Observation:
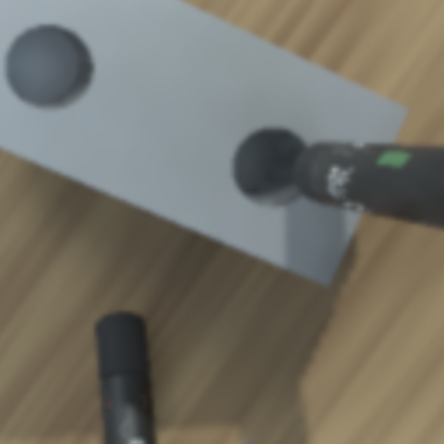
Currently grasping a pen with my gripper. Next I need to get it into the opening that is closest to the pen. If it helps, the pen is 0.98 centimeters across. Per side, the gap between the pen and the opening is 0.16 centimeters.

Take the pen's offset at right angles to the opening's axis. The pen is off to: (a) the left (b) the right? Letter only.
b
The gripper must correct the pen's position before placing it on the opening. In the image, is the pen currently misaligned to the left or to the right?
To the right
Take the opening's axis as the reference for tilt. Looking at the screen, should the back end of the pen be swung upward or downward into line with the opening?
downward
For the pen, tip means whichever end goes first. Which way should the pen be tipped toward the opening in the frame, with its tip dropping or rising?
rising
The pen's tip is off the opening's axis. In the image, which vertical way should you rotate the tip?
Up
